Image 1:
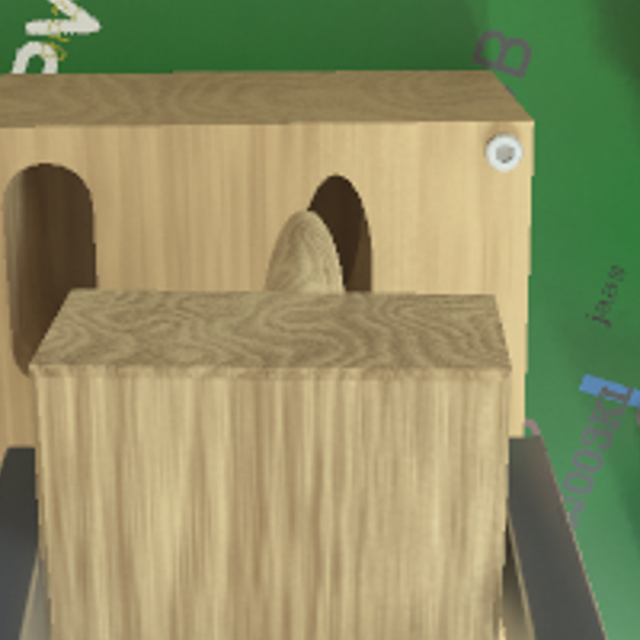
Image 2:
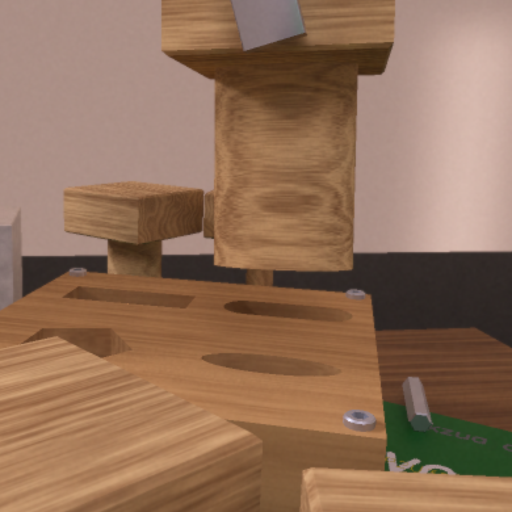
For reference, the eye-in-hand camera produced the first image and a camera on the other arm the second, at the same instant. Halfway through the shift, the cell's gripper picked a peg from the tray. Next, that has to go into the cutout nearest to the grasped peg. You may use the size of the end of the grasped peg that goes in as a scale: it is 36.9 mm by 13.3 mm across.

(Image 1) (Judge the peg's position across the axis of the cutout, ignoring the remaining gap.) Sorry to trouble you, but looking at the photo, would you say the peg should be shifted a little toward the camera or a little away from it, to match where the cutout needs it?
away

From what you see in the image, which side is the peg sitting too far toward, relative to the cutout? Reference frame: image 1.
The left

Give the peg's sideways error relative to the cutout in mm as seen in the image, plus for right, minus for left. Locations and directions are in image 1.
-6.2 mm

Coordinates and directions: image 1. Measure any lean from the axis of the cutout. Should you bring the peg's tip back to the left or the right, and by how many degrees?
The left, 4°

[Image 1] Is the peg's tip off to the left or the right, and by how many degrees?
The right, 4°

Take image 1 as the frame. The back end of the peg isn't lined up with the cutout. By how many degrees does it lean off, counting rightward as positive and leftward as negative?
-4°

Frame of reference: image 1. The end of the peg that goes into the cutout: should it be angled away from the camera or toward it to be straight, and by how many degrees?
Away from the camera, 2°

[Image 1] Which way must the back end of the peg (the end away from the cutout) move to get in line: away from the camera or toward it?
Toward it

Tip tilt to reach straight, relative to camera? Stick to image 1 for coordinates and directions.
2° away from the camera.
